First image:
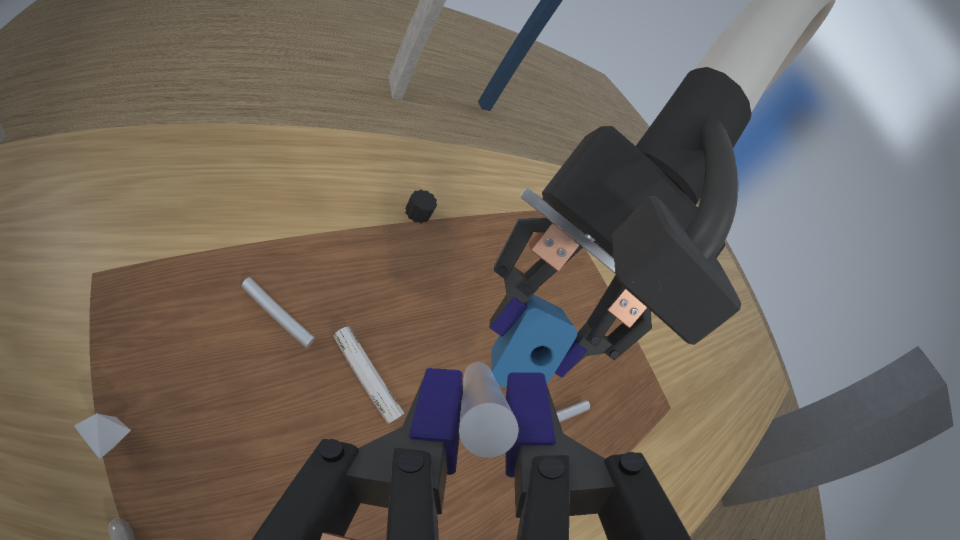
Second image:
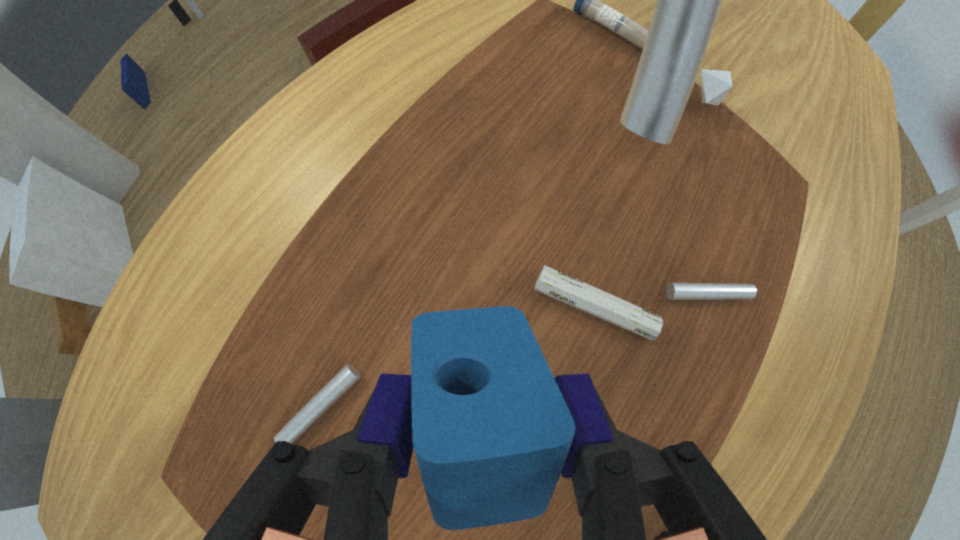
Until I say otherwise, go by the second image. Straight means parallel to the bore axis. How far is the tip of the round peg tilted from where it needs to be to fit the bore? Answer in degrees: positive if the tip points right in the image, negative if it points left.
-12°
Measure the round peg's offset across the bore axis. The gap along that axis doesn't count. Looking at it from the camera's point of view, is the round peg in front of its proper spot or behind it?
behind
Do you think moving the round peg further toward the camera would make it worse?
No
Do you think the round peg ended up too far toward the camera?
No
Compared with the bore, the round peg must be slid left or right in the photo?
Left
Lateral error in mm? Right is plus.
31 mm
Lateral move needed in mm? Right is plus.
-31 mm
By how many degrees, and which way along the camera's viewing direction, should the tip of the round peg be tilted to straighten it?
15° toward the camera
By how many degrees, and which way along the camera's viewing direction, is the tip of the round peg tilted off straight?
15° away from the camera
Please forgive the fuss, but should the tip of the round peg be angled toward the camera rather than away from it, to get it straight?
Yes
